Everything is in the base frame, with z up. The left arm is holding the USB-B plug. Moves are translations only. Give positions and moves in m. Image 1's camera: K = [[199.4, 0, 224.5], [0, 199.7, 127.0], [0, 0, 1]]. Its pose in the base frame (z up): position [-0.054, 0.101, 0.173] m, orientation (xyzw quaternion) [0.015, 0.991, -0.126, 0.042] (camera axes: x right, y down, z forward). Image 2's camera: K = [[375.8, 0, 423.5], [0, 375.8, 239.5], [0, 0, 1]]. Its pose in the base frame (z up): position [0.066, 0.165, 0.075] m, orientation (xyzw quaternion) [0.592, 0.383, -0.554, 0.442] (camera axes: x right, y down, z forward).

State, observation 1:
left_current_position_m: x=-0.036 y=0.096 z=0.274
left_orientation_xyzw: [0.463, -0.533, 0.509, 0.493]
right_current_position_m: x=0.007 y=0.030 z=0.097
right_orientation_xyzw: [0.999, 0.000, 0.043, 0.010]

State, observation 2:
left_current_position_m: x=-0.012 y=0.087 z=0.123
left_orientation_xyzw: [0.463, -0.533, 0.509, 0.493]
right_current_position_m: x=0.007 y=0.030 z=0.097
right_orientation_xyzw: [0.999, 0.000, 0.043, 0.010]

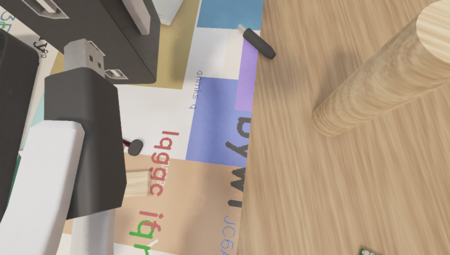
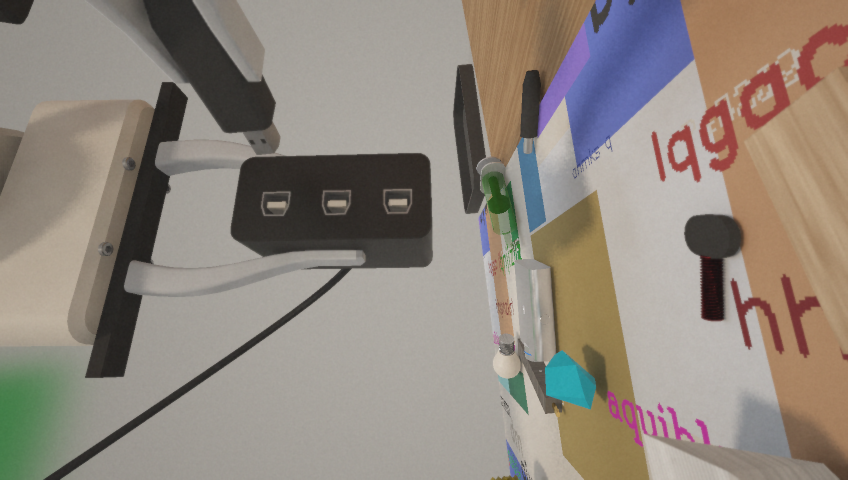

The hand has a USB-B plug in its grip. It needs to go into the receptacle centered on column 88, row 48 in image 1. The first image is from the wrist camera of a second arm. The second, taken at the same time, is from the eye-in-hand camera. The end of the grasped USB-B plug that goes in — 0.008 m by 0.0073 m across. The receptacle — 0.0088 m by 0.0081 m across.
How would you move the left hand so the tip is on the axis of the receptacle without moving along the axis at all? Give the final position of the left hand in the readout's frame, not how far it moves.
x=0.003 y=0.087 z=0.105
